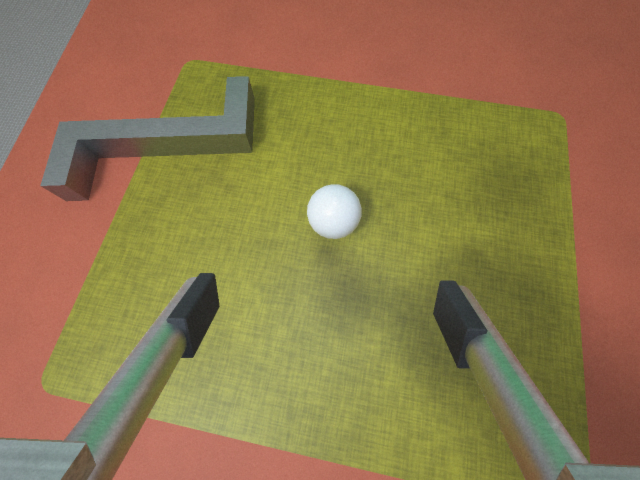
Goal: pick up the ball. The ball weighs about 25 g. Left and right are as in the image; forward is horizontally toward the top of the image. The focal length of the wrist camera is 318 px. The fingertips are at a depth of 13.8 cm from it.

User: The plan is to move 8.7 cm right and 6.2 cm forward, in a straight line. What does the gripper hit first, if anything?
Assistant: Nothing

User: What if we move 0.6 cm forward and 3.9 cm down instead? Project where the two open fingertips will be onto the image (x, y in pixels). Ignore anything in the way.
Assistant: (240, 293) and (411, 299)

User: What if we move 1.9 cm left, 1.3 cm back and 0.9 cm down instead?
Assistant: (180, 322) and (390, 330)

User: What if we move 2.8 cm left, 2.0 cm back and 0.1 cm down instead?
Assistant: (147, 339) and (372, 347)

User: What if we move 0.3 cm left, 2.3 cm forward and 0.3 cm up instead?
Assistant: (215, 239) and (425, 244)

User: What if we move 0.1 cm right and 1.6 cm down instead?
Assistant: (230, 296) and (427, 303)

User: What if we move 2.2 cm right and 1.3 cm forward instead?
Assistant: (269, 260) and (481, 267)

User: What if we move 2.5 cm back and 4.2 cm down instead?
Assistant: (237, 351) and (415, 357)

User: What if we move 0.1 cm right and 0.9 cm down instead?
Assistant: (225, 294) and (431, 301)
